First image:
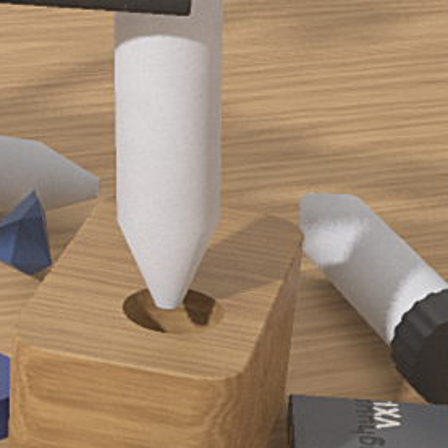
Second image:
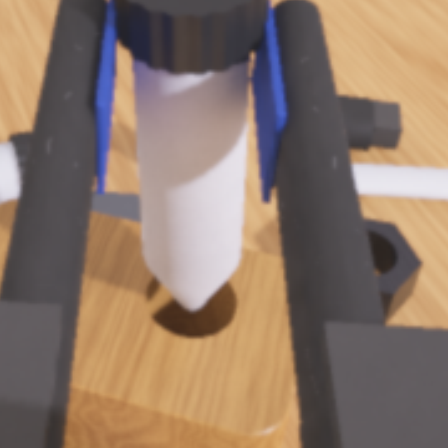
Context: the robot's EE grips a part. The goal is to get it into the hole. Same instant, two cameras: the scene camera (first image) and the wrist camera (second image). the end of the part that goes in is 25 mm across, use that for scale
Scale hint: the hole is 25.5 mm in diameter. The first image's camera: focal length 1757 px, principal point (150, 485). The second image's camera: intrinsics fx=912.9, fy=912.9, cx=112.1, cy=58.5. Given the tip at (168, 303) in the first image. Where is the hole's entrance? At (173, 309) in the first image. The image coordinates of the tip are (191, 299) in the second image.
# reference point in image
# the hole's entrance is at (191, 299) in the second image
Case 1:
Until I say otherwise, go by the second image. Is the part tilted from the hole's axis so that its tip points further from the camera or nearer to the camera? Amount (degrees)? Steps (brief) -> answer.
Tip at (191, 299)
50 mm back along its center line: (191, 176)
If it were straight, that would be at (205, 166)
The difference has a component of 11.2 px nearer to the camera
At about 2.9 px/mm, that's 11.2 / 2.9 = 3.9 mm
Its top leans asin(3.9 / 50) = 4° that way, so its tip points further from the camera
=> 4 deg further

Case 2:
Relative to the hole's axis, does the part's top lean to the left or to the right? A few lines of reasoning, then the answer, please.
Tip at (191, 299)
50 mm back along its center line: (191, 176)
If it were straight, that would be at (205, 166)
The difference has a component of 13.1 px to the left
At about 4.21 px/mm, that's 13.1 / 4.21 = 3.1 mm
Its top leans asin(3.1 / 50) = 4° that way, so its tip points to the right
=> Left

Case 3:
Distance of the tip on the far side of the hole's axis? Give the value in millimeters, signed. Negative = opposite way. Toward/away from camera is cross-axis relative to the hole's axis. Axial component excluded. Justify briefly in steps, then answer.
The second image: tip at (191, 299), hole at (191, 299)
The first image: tip at (168, 303), hole at (173, 309)
Let g be the gap along the axis, d the offset away from the second image's camera, and s the offset to the right in the second image
s ≈ 0.2 mm
In the second image it looks 0.0 mm out along the axis: 0.62 g + 0.78 d = 0.0
In the first image it looks 1.4 mm out along the axis: 0.89 g - 0.02 d - 0.46 s = 1.4
Solving: g = 1.6 mm, d = -1.3 mm
=> -1.3

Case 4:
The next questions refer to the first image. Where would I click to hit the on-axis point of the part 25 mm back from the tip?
(168, 208)

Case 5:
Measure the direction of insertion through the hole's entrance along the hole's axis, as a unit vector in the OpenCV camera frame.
[-0.07, 0.84, 0.54]

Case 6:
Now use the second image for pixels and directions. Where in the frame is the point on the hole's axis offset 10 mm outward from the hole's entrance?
(193, 275)

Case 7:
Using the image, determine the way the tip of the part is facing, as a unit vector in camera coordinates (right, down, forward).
[0.06, 0.76, 0.65]

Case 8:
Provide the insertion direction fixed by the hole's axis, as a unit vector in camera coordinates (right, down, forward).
[-0.01, 0.80, 0.60]

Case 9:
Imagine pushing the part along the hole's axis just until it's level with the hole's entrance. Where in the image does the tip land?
(191, 303)

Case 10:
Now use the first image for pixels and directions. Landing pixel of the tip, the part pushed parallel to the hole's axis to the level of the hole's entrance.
(167, 309)

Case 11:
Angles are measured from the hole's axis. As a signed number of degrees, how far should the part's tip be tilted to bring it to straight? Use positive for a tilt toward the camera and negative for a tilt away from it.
-4°
